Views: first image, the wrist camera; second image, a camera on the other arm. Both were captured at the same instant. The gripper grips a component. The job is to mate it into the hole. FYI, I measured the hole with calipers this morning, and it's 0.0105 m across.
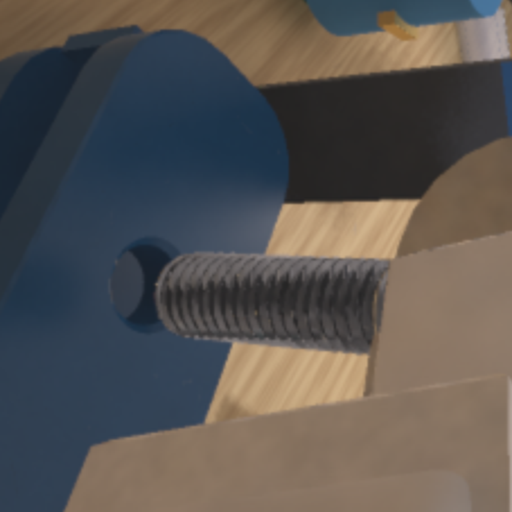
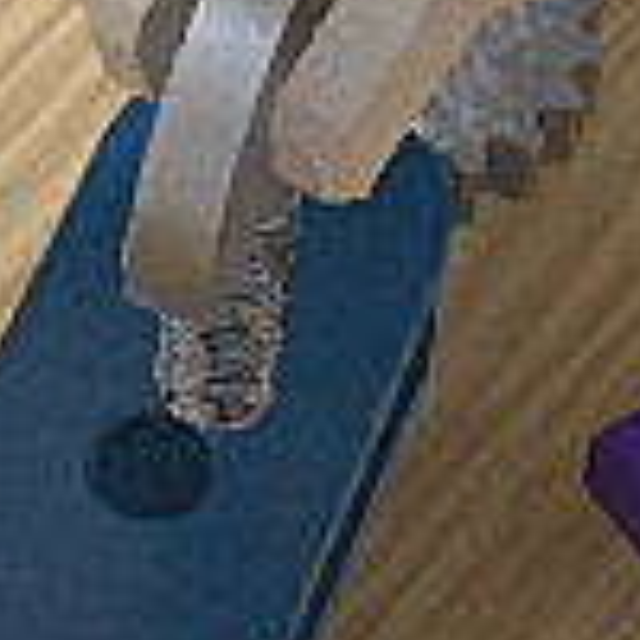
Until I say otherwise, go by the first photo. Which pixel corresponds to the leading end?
[188, 294]

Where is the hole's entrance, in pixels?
[152, 285]

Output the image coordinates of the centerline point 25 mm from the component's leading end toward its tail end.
[366, 306]

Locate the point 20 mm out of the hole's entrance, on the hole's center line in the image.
[276, 288]

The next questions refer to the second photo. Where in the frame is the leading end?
[216, 382]

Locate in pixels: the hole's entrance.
[154, 460]

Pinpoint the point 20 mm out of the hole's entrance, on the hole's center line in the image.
[153, 345]

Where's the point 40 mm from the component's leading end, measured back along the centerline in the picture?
[246, 94]

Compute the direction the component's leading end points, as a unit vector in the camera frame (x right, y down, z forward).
[-0.05, 0.47, 0.88]

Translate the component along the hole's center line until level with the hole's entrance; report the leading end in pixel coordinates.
[214, 447]

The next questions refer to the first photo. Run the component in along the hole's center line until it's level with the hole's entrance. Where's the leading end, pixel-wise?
[116, 292]

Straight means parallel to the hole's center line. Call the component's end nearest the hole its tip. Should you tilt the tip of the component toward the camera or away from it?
toward

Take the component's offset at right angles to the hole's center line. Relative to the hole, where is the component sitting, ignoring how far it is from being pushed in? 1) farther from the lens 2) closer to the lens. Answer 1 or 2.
2

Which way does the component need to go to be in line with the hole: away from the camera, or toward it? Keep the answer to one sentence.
It needs to go away from the camera.
